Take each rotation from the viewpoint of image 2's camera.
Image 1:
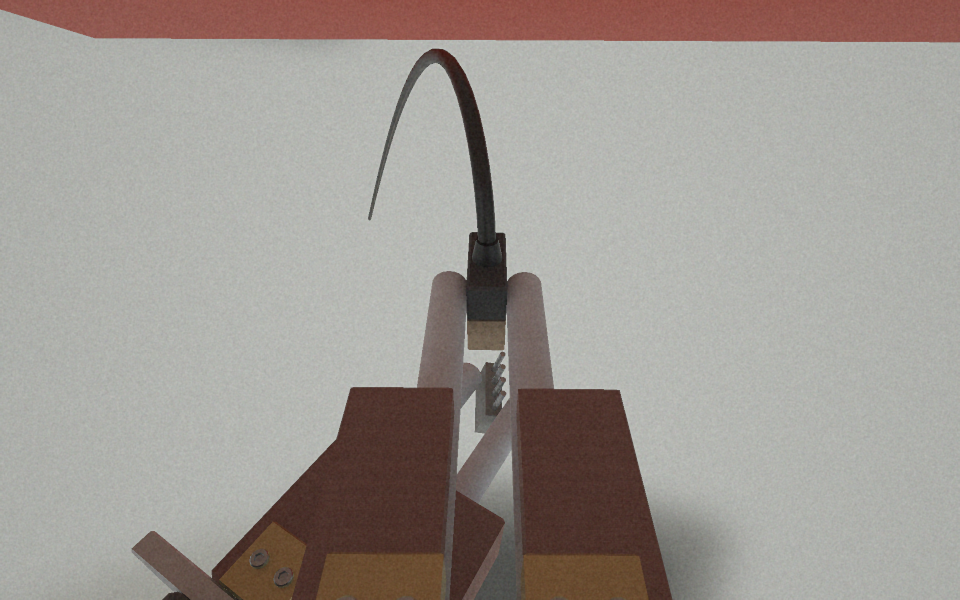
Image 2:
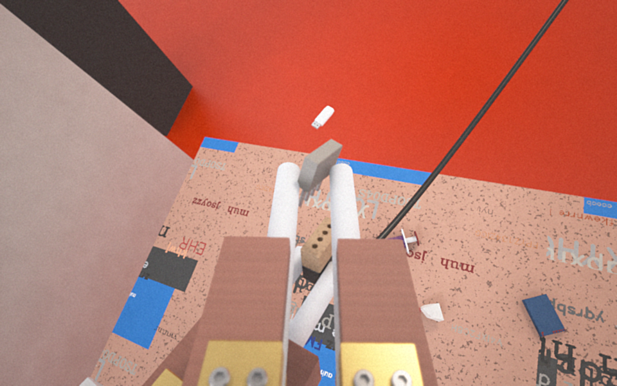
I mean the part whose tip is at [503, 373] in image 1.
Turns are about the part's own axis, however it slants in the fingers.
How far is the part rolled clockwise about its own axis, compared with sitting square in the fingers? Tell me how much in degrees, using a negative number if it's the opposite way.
31
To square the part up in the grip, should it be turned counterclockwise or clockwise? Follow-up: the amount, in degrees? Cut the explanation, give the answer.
31 degrees counterclockwise
